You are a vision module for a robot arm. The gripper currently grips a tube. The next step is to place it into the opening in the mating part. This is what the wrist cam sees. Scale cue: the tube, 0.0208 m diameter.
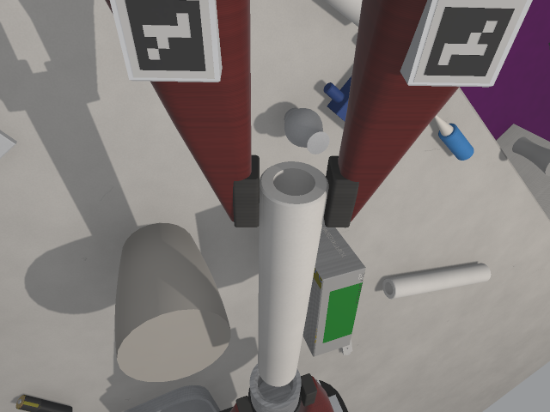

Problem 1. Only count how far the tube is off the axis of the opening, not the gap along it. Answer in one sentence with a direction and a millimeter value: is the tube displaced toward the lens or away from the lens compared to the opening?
It is displaced 2.6 mm toward the lens.

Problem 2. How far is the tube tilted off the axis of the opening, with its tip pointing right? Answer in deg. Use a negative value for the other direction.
-1
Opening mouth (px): (275, 381)
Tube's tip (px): (277, 366)
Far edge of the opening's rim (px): (276, 363)
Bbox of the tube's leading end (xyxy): [258, 348, 296, 386]
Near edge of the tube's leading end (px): (276, 386)
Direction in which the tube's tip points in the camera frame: [-0.03, 0.71, 0.70]
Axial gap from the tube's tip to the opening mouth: 26.0 mm
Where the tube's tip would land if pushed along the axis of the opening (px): (276, 385)
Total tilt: 1°
